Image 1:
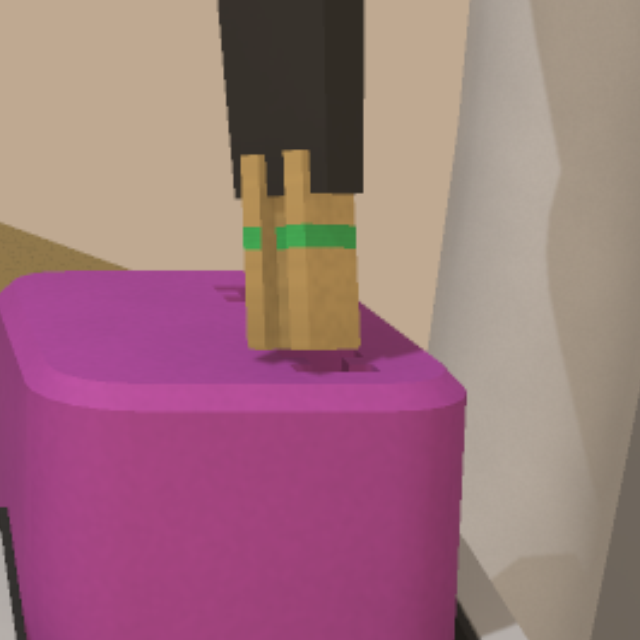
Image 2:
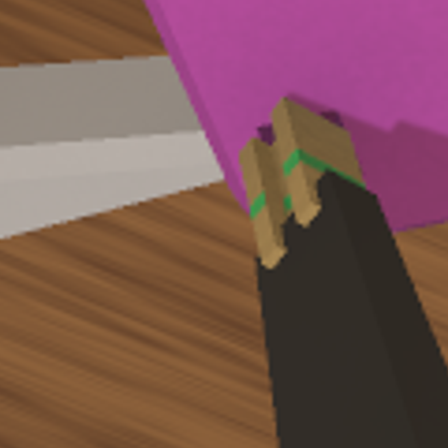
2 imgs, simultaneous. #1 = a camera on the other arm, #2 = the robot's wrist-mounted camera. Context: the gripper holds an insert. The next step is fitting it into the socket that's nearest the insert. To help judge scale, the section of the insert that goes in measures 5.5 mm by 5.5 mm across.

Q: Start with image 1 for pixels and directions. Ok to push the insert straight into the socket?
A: Not yet. Tilt the insert's back end 4 deg right and 13 deg towards the camera, pivoting on its leading end. Turn it 35 deg clockwise, as seen from its back end. Move the insert 2 mm right and 1 mm away from the camera. Then slide it straight in.
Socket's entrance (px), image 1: (326,360)
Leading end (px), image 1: (303,349)
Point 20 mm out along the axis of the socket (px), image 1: (337,82)
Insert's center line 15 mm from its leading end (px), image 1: (295,139)
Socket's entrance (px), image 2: (310,151)
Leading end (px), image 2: (292,141)
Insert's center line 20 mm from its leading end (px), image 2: (335,307)
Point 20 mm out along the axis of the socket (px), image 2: (284,338)
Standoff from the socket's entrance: 1 mm
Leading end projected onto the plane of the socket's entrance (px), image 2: (293,132)
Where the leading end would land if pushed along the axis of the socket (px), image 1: (303,362)
